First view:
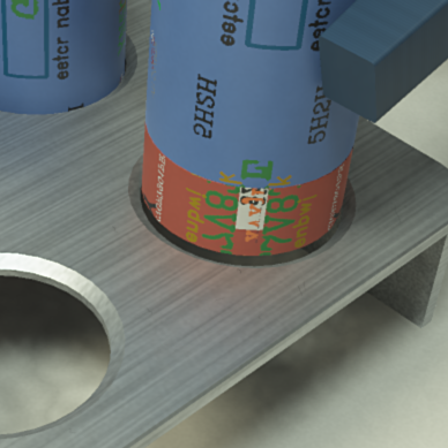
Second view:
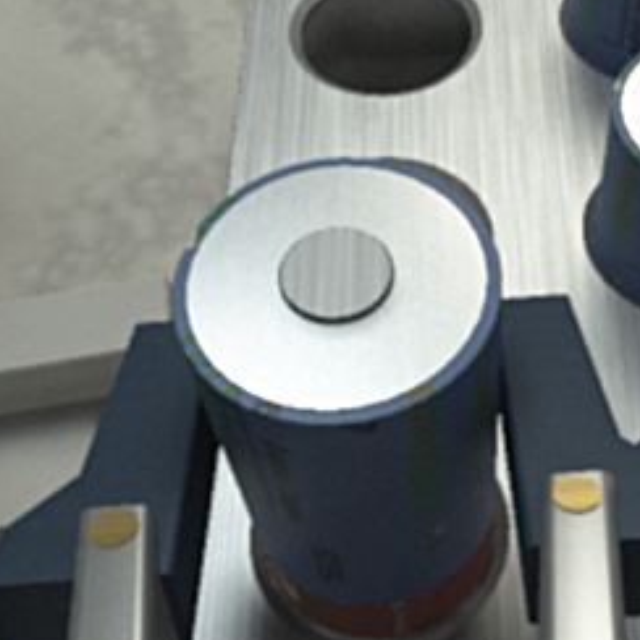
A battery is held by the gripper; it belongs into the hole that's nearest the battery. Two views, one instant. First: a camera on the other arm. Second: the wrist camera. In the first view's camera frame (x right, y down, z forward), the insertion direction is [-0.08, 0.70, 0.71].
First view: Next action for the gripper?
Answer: It's lined up and straight, so slide it straight in.
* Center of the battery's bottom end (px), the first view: (242, 191)
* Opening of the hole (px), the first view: (242, 191)
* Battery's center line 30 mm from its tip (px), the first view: (261, 31)
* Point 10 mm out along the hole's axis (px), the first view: (248, 142)
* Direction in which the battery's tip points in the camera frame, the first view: [-0.08, 0.70, 0.71]
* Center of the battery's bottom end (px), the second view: (380, 527)
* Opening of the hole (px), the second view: (379, 528)
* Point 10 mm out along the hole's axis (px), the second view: (374, 498)
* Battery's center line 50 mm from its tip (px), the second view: (347, 338)
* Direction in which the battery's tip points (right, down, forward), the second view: [0.02, 0.55, 0.83]
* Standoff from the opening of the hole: 0 mm
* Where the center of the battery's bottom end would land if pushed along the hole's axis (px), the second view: (380, 528)
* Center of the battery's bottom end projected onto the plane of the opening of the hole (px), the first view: (241, 191)
